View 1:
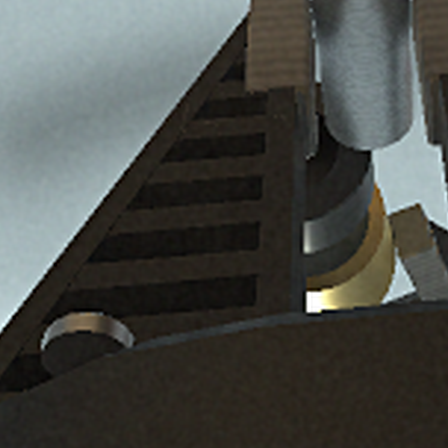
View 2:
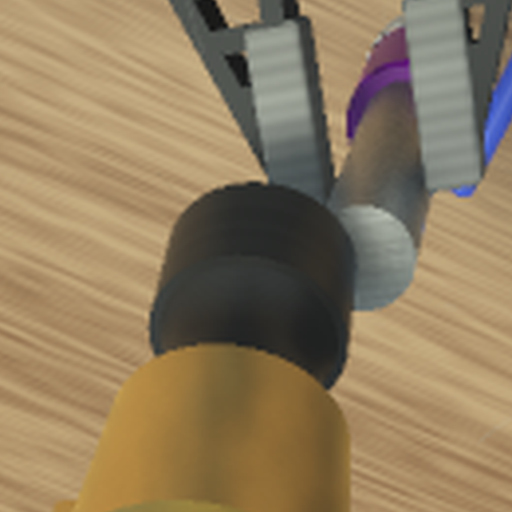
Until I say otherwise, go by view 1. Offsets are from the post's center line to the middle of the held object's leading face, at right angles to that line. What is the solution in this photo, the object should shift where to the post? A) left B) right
B
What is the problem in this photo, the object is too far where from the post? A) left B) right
A
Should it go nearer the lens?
No
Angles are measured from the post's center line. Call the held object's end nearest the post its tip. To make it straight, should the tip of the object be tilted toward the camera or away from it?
The tip should be tilted 16° away from the camera.
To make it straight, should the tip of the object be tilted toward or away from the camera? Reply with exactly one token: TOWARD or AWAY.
AWAY
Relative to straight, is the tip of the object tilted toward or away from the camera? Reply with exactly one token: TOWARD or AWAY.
TOWARD
